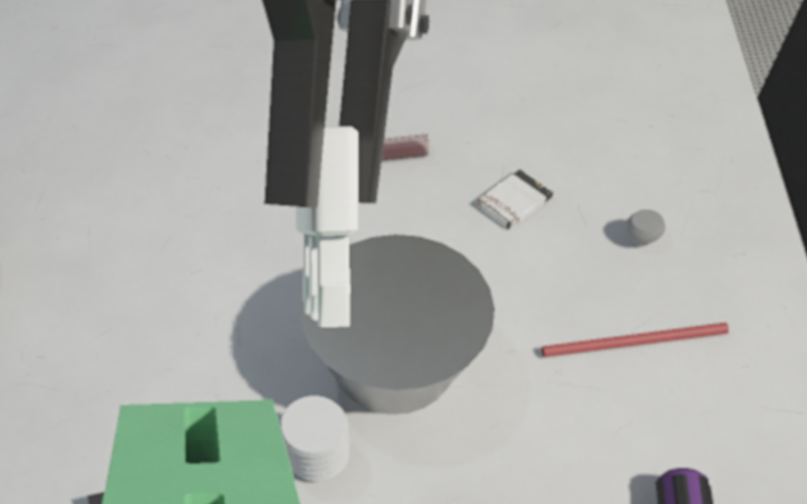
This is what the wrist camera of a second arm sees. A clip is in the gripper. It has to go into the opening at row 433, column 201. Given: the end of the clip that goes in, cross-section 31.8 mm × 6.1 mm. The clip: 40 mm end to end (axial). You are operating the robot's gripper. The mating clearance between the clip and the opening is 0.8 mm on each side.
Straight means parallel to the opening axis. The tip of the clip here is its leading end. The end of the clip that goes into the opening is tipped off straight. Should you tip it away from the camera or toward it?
away
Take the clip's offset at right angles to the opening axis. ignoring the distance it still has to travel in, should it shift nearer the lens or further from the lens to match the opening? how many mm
nearer the lens, 10 mm
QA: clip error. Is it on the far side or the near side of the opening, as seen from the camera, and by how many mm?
Far side, 10 mm
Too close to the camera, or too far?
Too far.
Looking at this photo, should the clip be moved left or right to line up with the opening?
It should be moved left.
